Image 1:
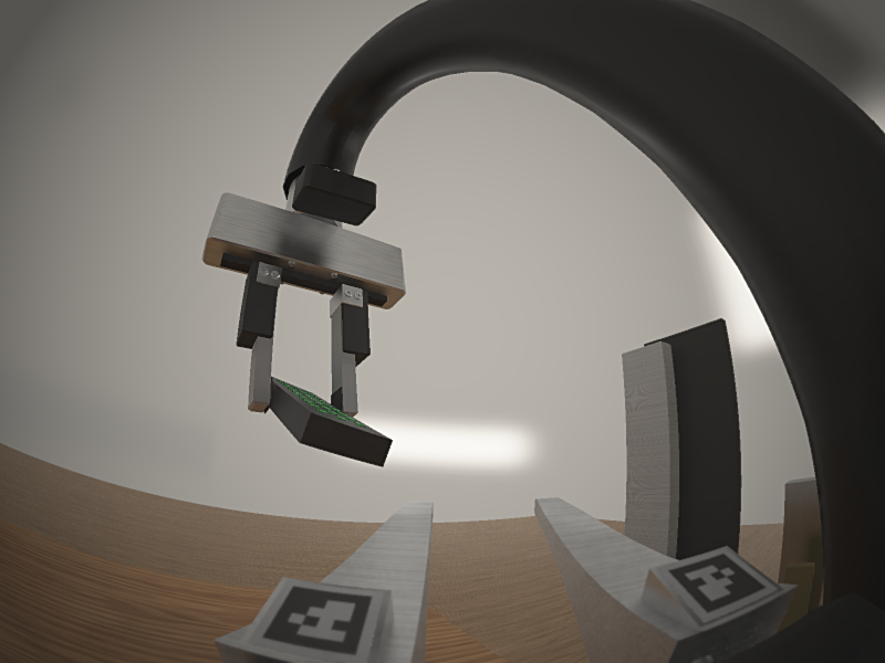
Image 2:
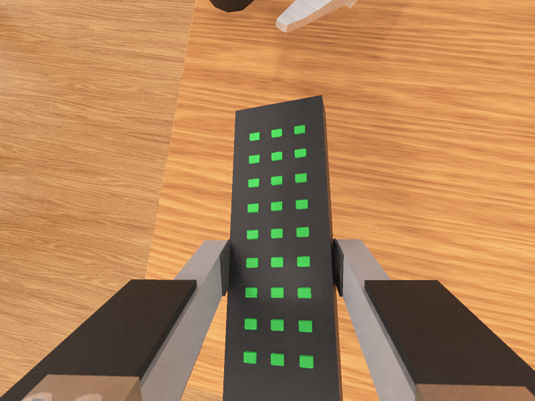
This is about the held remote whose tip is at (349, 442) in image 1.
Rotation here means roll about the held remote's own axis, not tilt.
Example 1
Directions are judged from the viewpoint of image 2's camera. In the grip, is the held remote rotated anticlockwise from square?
Yes

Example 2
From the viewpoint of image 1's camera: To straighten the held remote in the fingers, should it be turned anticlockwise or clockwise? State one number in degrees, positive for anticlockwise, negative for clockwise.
13

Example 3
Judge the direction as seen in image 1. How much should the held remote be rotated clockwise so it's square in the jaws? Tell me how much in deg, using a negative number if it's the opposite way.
-13
